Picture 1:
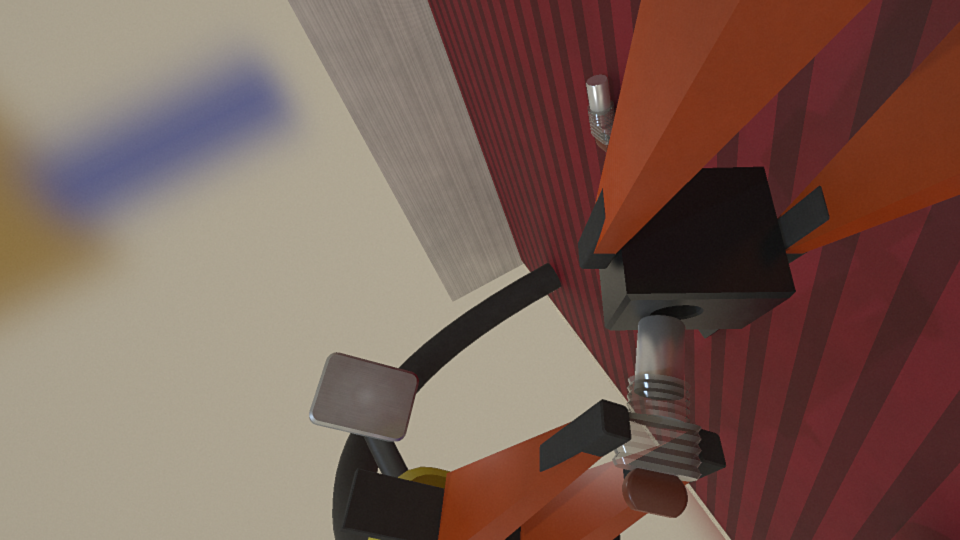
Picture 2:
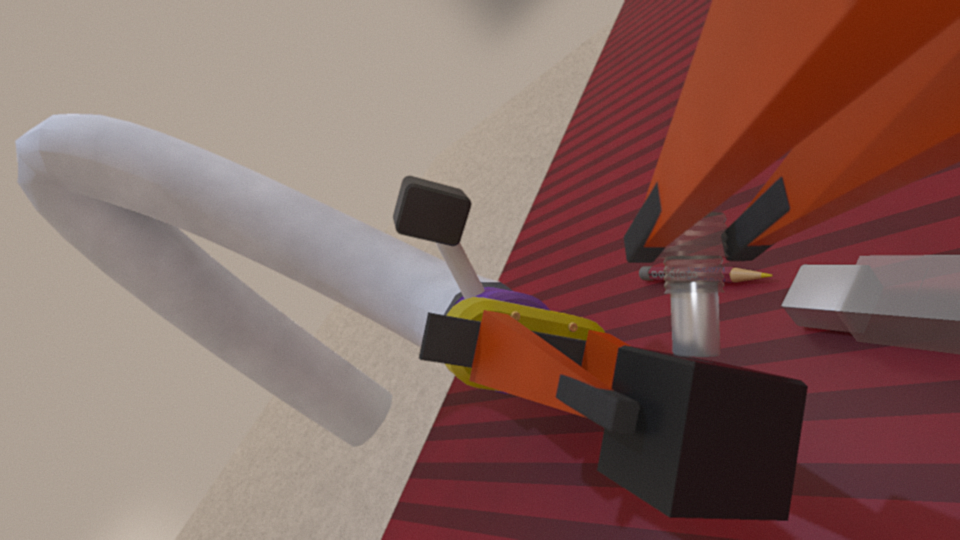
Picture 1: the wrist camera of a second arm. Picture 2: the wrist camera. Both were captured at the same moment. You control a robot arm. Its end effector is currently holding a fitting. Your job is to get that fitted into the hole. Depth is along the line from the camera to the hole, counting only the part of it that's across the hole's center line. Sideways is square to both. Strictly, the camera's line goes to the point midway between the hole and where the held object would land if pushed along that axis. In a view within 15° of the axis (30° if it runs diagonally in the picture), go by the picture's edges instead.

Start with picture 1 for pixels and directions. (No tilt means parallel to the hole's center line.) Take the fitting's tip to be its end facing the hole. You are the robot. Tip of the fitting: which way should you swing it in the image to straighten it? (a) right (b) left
b

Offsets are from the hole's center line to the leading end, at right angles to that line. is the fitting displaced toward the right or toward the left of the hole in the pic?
toward the left

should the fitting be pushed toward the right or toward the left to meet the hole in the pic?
toward the right

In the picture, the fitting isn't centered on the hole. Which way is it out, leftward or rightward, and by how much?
Leftward, 4 mm

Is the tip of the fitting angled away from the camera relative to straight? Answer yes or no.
yes

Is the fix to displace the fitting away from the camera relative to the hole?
No

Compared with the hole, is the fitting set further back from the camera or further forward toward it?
Further back

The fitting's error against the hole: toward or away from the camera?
Away
